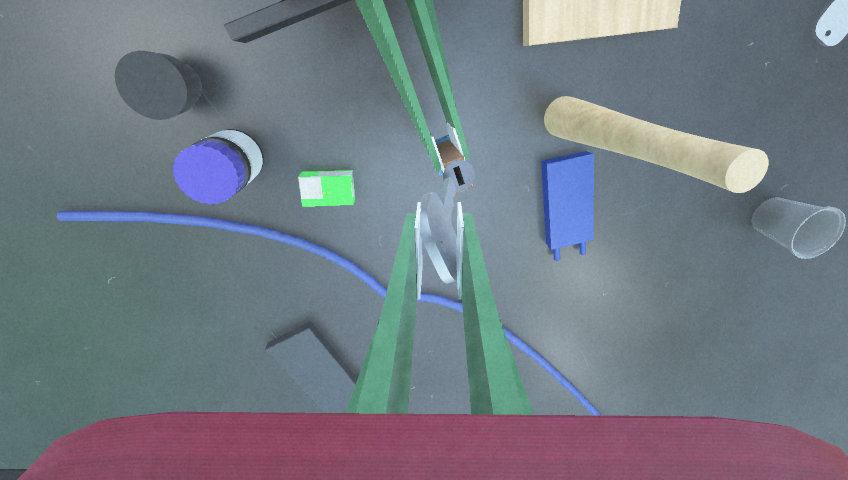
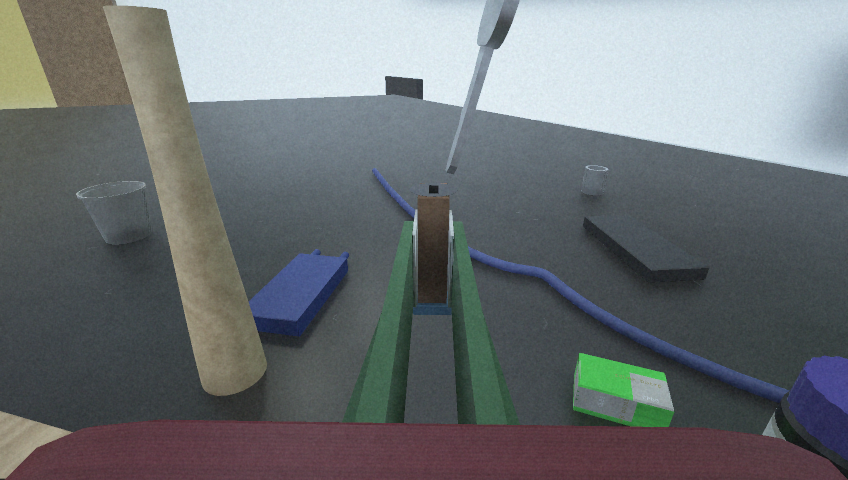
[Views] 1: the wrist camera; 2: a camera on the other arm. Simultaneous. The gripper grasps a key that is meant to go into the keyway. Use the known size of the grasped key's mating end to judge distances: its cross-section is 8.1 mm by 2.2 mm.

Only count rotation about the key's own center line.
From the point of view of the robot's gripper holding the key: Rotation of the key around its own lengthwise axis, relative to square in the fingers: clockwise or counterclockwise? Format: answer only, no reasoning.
Counterclockwise

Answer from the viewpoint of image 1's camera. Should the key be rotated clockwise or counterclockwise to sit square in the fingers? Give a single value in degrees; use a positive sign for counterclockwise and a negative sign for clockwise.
-23

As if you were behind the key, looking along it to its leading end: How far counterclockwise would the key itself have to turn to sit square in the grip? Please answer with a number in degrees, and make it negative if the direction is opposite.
-23

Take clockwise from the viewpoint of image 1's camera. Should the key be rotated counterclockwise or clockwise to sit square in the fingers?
Clockwise

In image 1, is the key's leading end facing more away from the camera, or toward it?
Away
